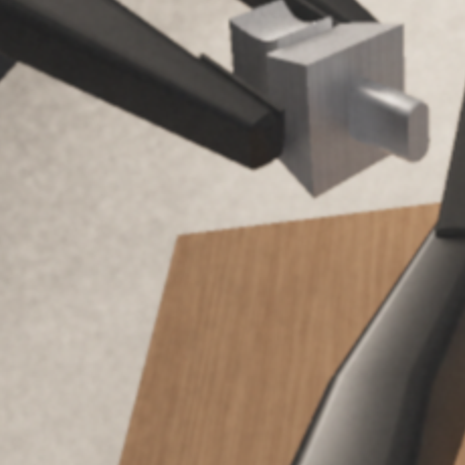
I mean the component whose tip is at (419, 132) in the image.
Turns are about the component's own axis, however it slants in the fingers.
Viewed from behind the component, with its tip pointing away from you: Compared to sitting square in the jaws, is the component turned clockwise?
no
